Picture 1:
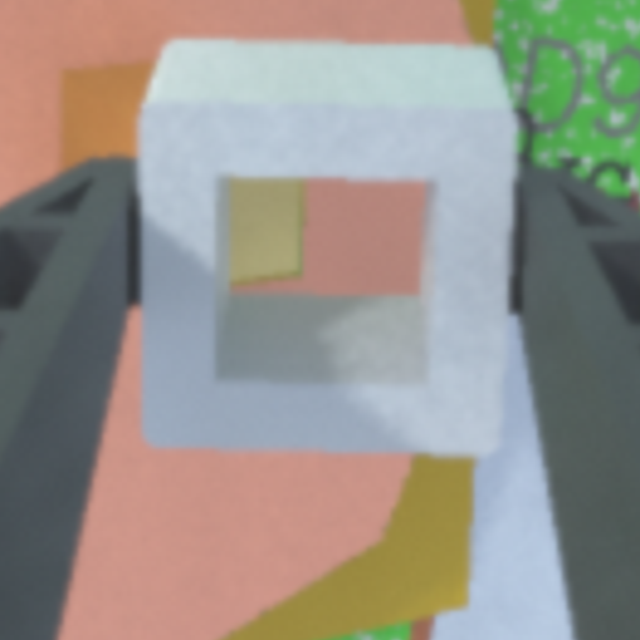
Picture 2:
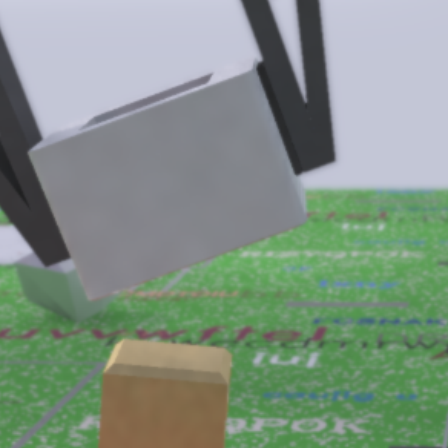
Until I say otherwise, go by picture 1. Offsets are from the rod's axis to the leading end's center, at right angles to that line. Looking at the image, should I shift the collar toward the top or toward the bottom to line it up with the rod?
Shift it toward the bottom of the image.
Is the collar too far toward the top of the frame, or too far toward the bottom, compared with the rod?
Too far toward the top
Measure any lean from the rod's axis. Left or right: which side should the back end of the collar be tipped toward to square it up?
Right
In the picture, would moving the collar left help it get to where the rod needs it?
Yes
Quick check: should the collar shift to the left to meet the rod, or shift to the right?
It should shift to the left.
